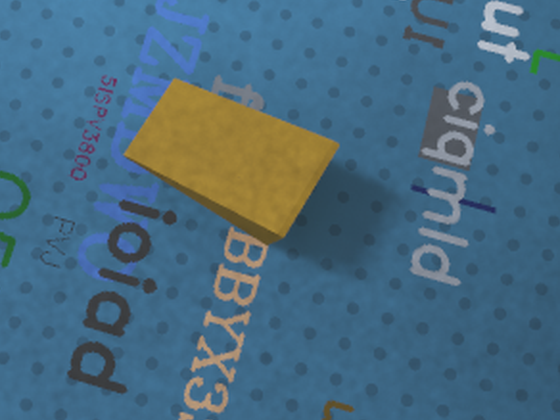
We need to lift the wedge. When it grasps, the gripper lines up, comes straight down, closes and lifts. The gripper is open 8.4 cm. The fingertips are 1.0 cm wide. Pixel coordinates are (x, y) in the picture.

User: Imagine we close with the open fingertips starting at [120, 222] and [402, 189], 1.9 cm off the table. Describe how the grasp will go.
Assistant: It slips out as the fingers close.
